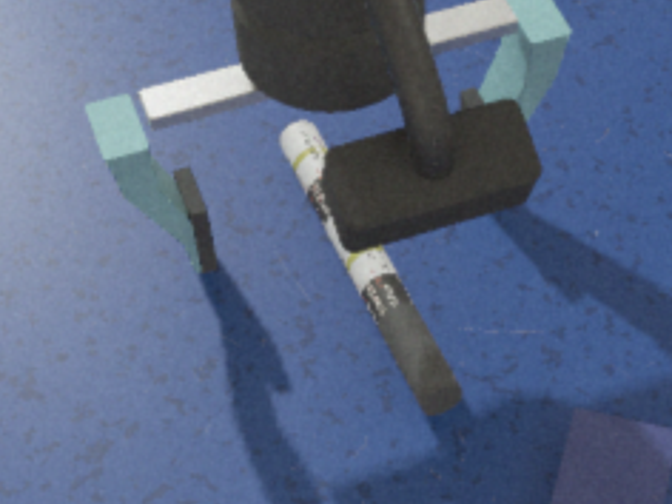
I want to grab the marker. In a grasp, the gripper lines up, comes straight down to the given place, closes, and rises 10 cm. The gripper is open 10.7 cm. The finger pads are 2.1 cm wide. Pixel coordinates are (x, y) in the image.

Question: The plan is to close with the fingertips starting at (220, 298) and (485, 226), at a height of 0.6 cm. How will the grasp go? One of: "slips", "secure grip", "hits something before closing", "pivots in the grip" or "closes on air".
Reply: secure grip
